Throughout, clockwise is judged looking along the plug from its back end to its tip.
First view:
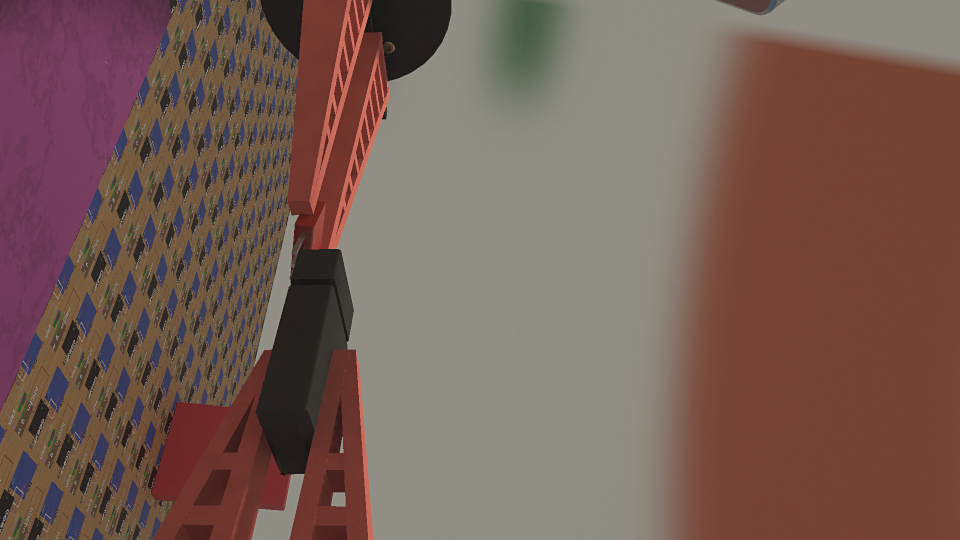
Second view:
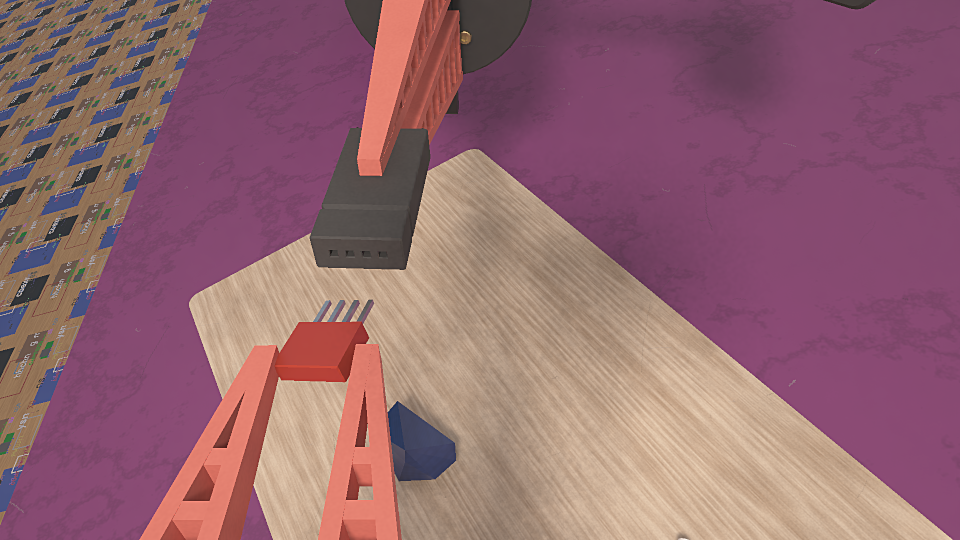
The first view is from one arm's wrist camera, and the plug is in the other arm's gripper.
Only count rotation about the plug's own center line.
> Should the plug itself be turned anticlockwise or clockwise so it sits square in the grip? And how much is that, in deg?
clockwise, 13°
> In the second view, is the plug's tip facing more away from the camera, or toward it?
away
